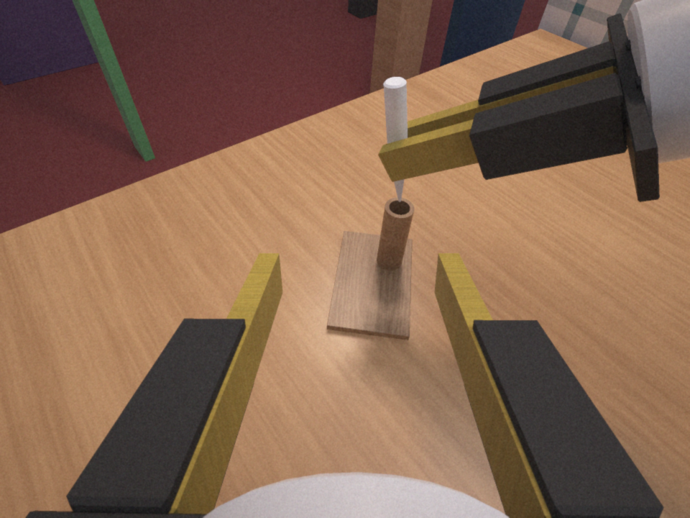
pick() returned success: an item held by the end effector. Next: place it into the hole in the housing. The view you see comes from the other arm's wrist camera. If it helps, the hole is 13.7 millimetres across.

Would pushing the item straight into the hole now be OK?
Not yet. Swing the item's back end 10 deg to the right, pivoting on its lower end. Shift the item 5 mm further from the camera. Then guide it straight in.
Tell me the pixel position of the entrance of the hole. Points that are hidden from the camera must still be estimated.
(399, 207)
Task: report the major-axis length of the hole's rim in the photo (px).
21
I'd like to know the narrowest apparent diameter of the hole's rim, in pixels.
14
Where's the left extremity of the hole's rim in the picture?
(389, 205)
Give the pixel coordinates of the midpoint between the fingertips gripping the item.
(390, 154)
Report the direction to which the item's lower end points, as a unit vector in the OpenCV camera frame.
[0.13, 0.68, 0.72]
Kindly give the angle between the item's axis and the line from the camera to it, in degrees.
50
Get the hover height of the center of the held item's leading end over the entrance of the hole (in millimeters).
10
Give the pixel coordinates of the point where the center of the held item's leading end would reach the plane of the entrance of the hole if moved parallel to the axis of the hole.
(397, 212)
